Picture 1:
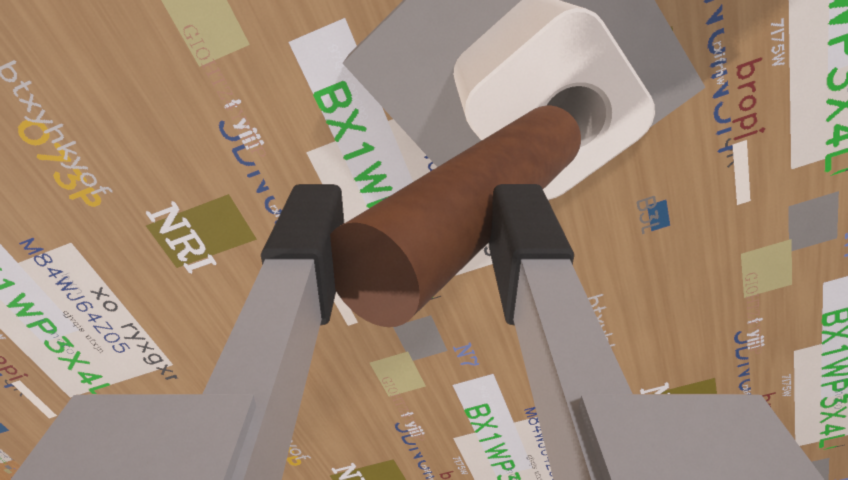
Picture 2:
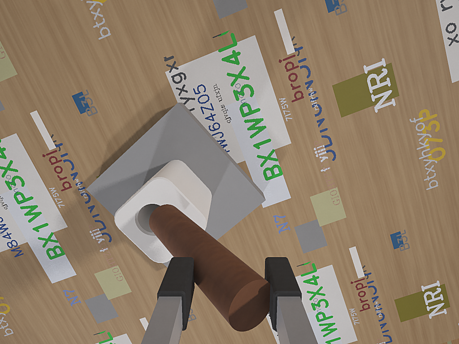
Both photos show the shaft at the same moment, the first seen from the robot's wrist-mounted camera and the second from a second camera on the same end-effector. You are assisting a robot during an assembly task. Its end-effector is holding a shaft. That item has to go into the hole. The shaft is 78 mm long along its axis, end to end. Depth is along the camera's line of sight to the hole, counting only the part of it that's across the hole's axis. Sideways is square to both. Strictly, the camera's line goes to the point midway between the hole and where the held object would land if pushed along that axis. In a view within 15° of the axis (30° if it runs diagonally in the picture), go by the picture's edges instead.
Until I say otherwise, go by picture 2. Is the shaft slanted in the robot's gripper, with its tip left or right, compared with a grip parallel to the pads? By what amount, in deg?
Left, 32°
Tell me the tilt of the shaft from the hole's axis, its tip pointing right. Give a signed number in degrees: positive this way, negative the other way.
-27
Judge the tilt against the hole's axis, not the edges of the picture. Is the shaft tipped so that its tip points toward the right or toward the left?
Its tip points toward the left.
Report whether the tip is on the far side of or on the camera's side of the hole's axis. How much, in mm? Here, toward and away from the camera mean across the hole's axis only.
Camera's side, 7.0 mm
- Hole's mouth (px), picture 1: (574, 119)
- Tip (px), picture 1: (547, 138)
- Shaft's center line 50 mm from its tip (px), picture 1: (458, 208)
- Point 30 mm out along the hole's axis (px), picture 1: (611, 158)
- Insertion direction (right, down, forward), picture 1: [0.00, -0.50, 0.87]
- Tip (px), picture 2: (165, 219)
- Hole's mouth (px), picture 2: (152, 219)
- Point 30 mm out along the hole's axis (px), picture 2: (135, 244)
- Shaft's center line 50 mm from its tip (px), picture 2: (209, 263)
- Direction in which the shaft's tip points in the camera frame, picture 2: [-0.53, -0.20, 0.82]
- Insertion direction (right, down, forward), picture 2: [0.00, -0.23, 0.97]
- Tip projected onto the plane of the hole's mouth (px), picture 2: (168, 214)
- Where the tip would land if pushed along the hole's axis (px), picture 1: (541, 130)
